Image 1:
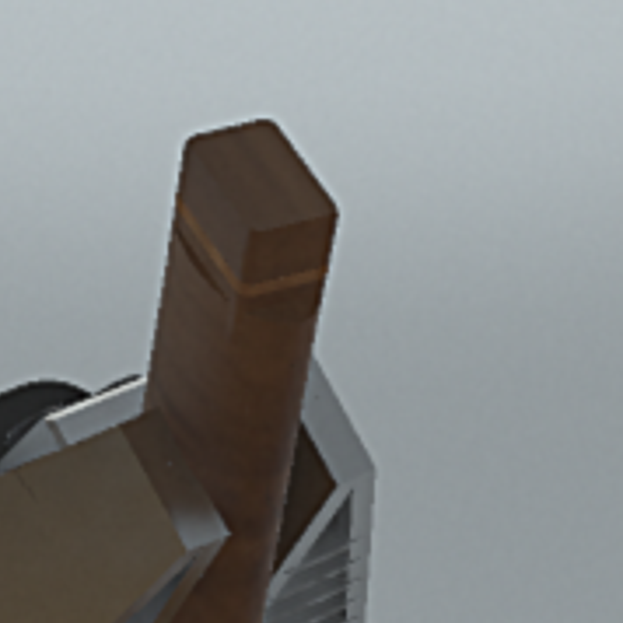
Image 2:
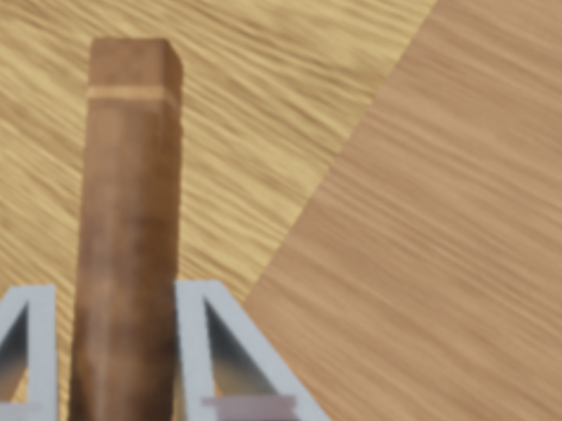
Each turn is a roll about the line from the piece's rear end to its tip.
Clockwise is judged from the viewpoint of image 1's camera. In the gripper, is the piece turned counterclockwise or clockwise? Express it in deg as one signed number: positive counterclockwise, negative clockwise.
-12
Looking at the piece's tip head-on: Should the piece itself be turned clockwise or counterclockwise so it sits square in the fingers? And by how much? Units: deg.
12° counterclockwise
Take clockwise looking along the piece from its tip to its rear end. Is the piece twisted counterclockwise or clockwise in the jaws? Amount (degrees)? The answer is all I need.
12° clockwise
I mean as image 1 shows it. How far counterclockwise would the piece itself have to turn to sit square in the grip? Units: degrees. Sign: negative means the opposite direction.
12
